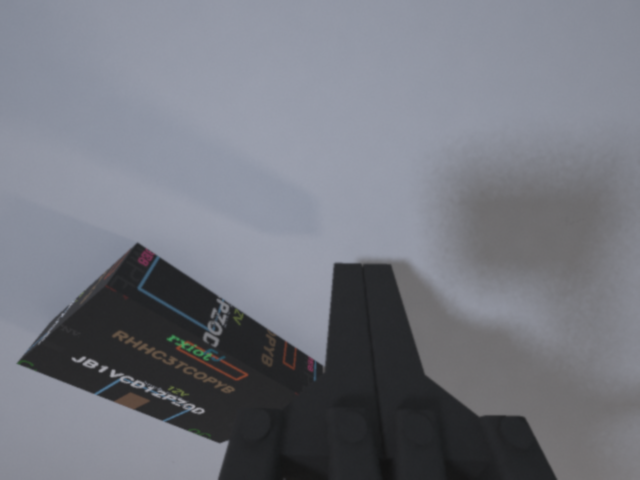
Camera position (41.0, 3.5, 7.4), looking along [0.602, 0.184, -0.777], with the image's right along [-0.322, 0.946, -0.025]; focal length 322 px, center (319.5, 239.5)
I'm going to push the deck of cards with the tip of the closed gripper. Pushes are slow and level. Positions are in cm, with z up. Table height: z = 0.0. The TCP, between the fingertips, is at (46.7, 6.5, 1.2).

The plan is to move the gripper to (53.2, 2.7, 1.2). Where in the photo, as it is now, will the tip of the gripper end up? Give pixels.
(197, 370)

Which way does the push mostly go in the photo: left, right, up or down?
left

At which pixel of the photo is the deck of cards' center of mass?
(187, 364)

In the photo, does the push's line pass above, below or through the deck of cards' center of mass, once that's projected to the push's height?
Through it

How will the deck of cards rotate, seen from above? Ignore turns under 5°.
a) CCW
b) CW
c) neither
c
